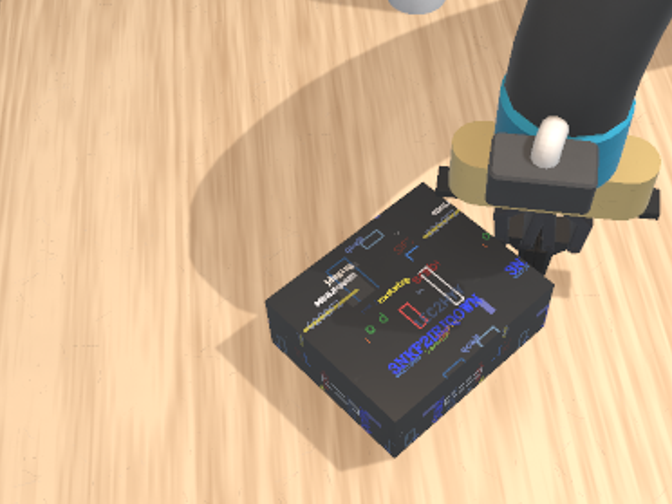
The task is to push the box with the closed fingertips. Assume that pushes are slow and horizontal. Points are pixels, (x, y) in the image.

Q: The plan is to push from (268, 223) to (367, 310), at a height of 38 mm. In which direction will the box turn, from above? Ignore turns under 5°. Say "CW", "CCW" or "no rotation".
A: CCW
